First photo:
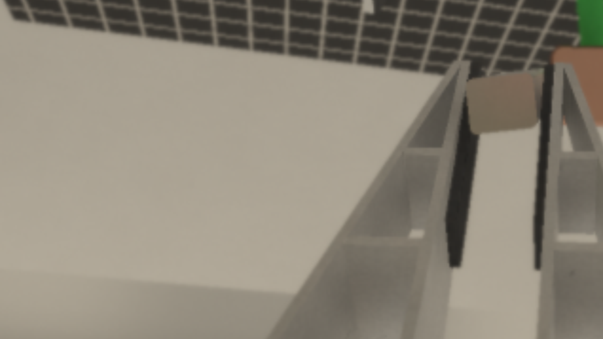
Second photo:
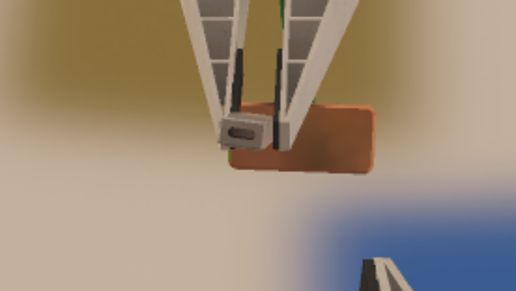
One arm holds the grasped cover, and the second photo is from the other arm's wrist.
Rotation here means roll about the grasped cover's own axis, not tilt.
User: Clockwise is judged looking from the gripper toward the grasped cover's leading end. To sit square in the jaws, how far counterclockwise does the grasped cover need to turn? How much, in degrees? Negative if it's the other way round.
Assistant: -7.5
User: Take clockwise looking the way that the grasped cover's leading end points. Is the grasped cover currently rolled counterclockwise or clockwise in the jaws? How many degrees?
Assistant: 7.5 degrees counterclockwise
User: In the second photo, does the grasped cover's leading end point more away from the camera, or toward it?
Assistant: Toward
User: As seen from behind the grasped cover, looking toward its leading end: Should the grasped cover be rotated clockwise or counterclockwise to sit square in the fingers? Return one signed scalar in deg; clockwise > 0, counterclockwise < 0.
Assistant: +7.5
